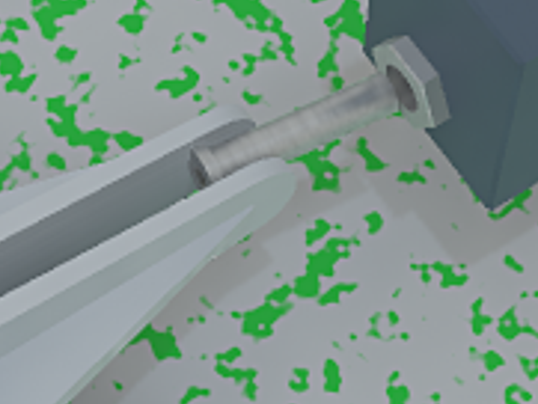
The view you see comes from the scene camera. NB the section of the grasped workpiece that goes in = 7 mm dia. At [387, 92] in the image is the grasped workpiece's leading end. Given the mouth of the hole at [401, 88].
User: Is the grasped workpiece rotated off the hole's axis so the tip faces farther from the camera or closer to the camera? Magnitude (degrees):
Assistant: farther, 1°

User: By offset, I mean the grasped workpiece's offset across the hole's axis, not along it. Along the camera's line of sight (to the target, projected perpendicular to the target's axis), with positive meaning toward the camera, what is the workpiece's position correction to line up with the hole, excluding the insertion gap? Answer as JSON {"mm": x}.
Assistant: {"mm": 5}

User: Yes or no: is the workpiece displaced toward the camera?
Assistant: No

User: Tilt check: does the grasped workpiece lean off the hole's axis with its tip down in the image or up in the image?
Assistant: down

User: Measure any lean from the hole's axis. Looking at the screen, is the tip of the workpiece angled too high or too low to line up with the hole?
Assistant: Too low
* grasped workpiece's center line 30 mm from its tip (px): [220, 167]
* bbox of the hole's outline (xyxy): [385, 64, 417, 112]
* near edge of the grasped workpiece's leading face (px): [393, 88]
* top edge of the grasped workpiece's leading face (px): [377, 72]
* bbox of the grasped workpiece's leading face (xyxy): [375, 71, 398, 112]
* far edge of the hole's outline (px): [393, 93]
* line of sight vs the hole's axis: 71°
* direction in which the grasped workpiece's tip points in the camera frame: [0.87, -0.41, 0.27]
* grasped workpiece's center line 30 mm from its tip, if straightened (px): [229, 185]
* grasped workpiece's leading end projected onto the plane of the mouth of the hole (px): [389, 90]
